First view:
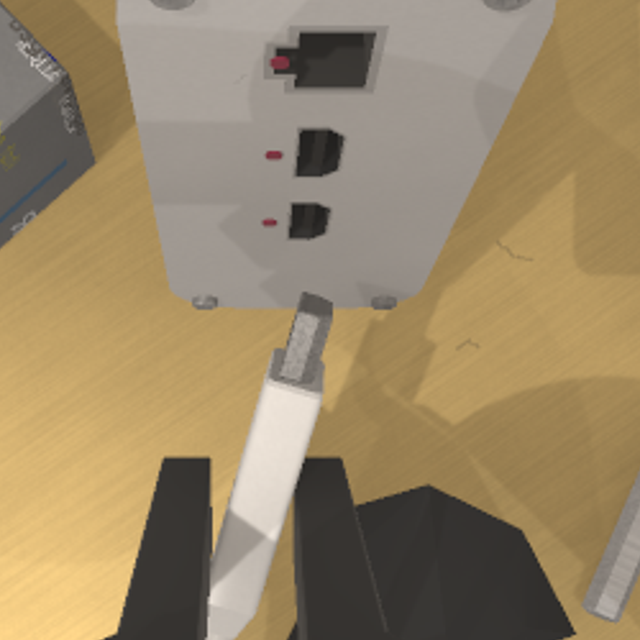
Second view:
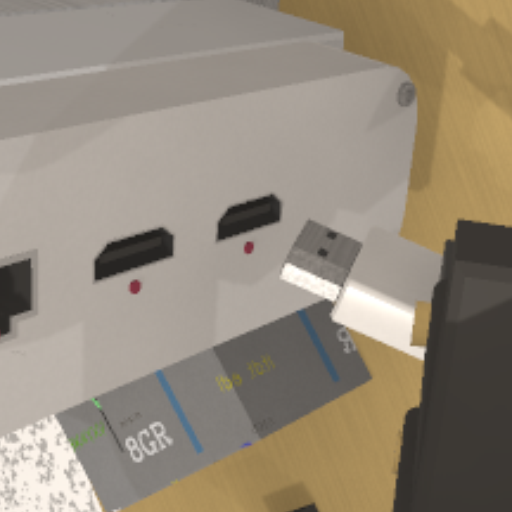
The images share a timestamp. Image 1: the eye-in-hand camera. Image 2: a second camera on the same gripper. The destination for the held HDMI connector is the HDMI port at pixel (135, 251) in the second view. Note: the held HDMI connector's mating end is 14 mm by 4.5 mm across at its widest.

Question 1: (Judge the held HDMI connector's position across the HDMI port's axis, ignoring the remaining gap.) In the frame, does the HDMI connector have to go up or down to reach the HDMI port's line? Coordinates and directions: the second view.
It has to go down in the frame.
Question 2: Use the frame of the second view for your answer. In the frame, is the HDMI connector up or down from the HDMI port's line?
It's up from the line in the frame.
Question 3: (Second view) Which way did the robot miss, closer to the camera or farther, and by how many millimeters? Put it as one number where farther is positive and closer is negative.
+16.2 mm
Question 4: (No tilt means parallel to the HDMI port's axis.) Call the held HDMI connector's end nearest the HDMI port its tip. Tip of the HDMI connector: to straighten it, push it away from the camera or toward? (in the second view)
Away
